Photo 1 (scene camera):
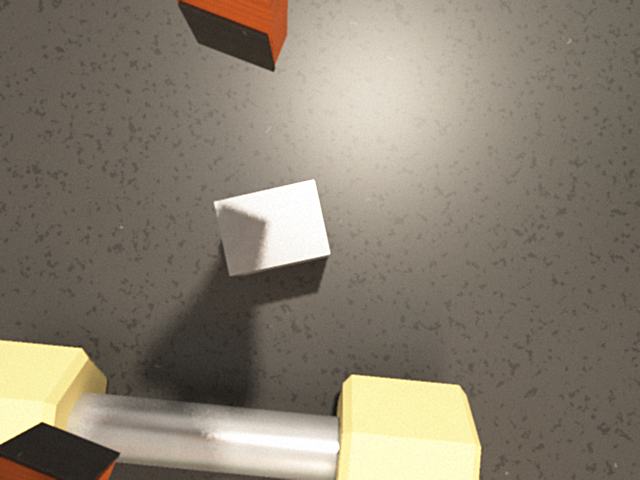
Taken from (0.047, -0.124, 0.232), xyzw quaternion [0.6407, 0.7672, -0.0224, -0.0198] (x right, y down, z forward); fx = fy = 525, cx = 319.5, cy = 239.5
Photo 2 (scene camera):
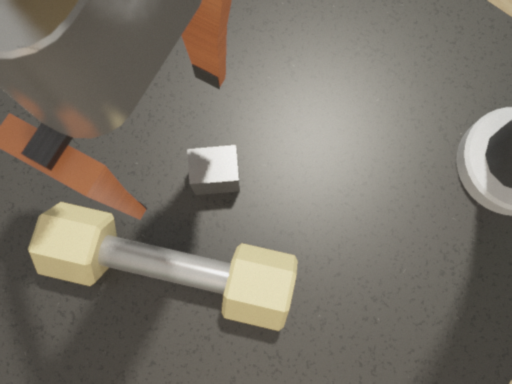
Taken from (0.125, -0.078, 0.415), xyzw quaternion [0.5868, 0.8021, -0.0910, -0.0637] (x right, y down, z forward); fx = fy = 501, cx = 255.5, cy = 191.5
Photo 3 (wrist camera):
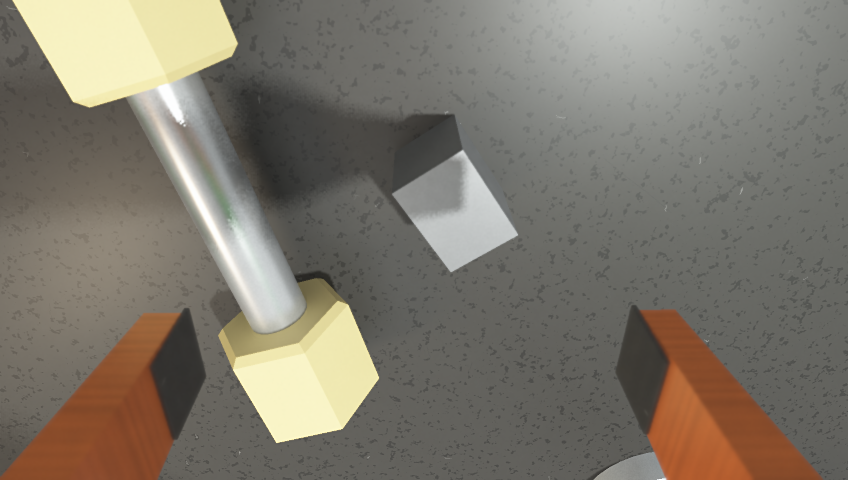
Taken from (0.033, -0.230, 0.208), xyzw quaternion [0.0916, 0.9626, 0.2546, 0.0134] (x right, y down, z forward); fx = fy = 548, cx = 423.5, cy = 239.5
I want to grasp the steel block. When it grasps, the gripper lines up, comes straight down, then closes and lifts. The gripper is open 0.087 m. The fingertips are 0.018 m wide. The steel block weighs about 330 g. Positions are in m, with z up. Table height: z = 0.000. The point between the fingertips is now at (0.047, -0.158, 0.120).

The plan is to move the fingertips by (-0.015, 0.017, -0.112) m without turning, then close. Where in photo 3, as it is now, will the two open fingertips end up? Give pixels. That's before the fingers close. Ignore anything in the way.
(346, 182) and (565, 182)

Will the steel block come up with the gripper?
Yes.

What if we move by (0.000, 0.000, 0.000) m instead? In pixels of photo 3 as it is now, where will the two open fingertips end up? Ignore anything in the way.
(198, 343) and (622, 339)

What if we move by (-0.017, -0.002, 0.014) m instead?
(262, 372) and (744, 367)

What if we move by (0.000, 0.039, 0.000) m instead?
(261, 467) and (623, 463)

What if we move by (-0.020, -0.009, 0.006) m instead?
(274, 311) and (741, 308)

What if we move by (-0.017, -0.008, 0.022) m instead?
(232, 382) and (772, 377)

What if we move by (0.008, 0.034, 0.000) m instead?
(223, 459) and (590, 454)

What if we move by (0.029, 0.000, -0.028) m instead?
(125, 288) and (470, 286)
